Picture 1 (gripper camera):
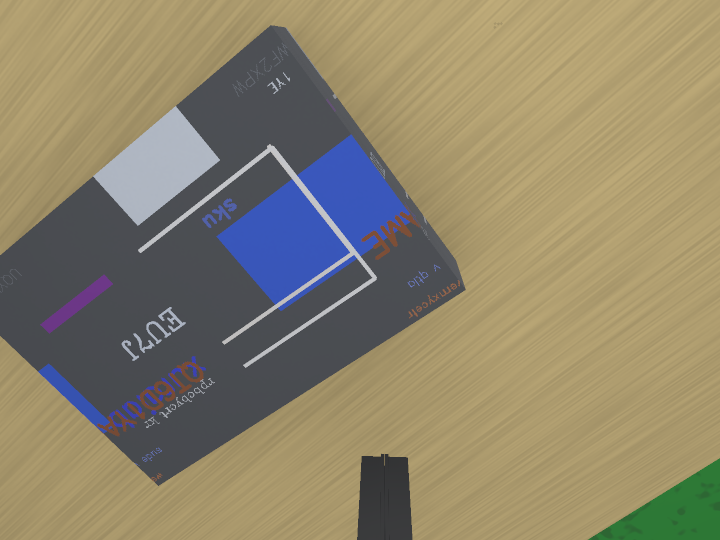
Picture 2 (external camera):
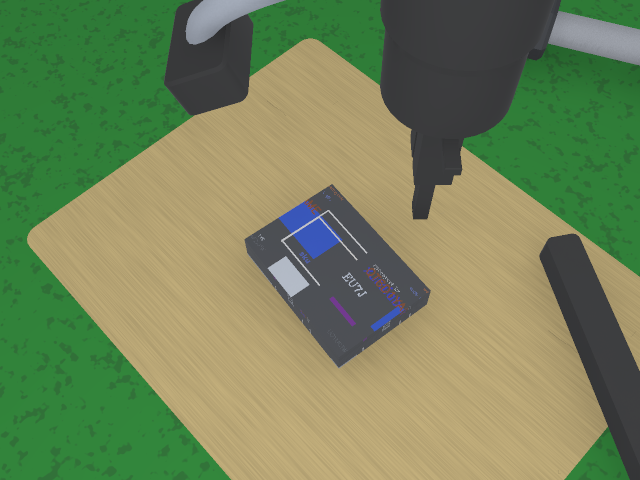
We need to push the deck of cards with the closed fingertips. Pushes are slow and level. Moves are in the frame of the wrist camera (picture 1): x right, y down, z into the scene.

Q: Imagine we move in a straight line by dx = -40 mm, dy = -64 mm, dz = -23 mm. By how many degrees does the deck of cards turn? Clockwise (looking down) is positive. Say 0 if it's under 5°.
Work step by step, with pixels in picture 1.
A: The push goes from (384, 467) to (219, 227).
In picture 1, it goes mostly up.
The center of mass is at (216, 276).
The push's line passes right of the center of mass.
Pushing up, right of the center of mass, turns it counterclockwise.
Answer: -18
